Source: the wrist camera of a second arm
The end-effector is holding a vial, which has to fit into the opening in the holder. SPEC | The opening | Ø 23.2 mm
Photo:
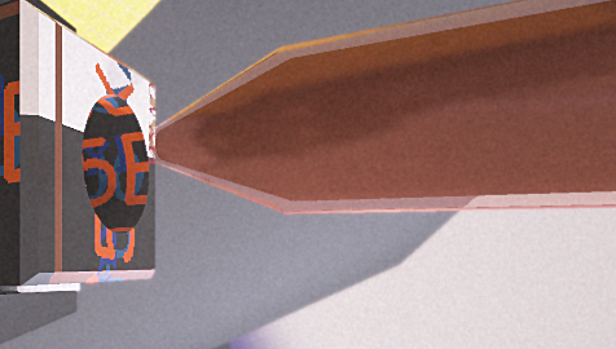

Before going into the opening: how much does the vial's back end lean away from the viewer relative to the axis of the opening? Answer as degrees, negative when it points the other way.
-4
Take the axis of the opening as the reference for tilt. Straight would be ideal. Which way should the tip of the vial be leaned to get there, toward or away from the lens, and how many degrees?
Toward the lens, 4°
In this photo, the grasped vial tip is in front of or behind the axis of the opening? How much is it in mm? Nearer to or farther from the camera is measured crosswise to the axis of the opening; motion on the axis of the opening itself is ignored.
In front, 6.3 mm
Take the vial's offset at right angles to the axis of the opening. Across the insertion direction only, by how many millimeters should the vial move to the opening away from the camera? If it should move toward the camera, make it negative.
+6.3 mm
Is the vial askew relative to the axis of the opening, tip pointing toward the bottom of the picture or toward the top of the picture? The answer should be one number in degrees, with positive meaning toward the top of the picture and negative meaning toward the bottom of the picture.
1
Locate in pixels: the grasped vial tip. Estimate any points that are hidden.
[157, 145]
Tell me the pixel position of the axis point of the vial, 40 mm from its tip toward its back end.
[498, 110]
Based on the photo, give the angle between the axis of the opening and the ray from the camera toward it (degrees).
62°
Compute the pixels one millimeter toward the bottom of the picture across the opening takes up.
6.0
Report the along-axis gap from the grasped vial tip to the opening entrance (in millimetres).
10.1 mm
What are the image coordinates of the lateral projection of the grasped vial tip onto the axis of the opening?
[175, 159]
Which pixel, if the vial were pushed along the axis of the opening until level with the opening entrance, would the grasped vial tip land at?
[98, 153]
